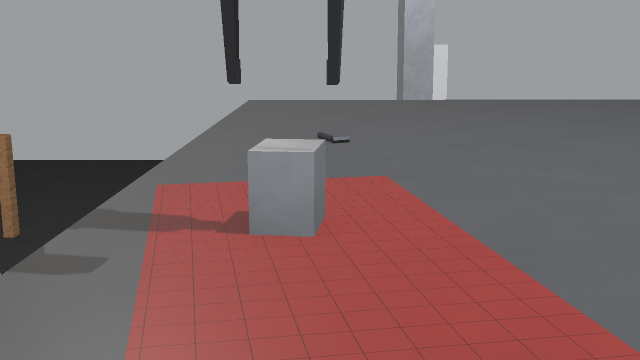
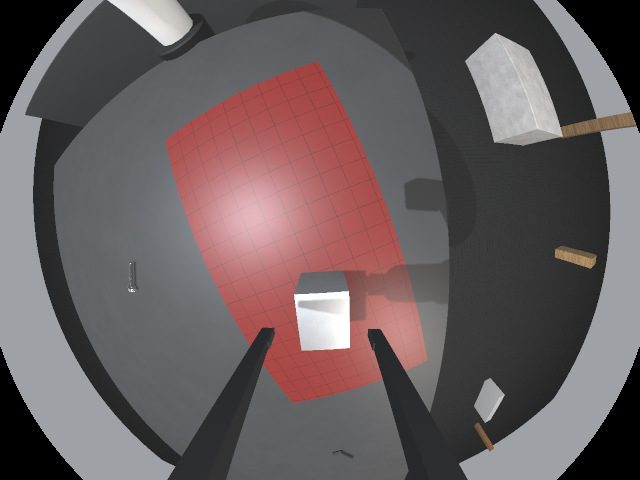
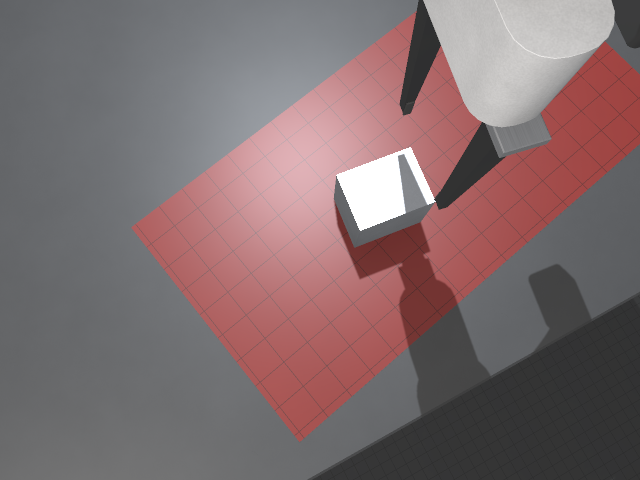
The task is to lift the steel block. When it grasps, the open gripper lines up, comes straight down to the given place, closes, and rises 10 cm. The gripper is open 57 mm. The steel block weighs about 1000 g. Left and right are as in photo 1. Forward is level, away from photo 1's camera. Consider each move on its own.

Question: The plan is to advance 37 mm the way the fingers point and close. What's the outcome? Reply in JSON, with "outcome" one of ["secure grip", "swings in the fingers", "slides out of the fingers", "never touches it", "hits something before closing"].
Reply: {"outcome": "never touches it"}

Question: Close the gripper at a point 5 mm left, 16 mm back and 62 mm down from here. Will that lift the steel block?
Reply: No

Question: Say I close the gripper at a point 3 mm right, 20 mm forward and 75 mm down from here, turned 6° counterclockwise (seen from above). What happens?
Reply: It's held firmly, and lifts cleanly.

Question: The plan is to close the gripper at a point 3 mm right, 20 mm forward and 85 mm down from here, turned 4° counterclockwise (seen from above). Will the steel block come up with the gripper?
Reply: Yes

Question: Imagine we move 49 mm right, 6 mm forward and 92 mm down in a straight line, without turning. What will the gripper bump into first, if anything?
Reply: The steel block

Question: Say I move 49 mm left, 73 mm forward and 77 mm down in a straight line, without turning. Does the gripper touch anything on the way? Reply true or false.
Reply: true
